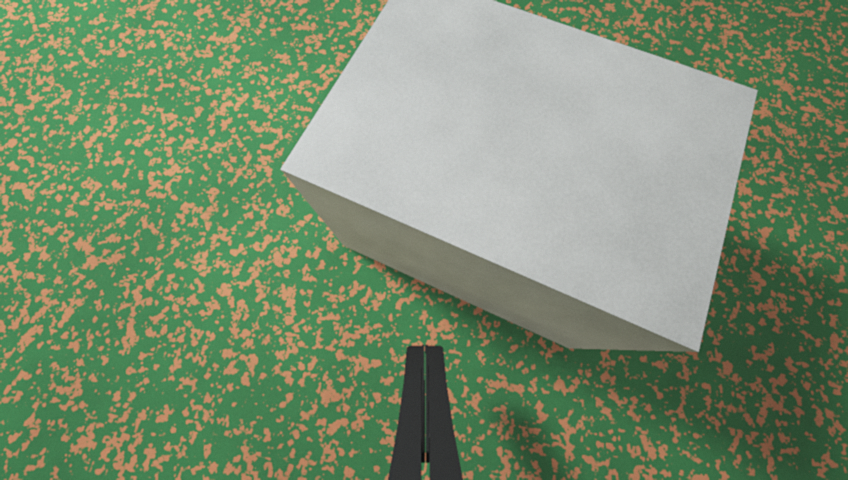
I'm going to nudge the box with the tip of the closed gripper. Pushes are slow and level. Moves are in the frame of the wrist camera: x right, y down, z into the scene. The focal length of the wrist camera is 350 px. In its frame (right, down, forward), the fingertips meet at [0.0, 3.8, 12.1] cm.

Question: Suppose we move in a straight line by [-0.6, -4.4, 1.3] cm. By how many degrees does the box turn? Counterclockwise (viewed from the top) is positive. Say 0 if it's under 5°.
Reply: -13
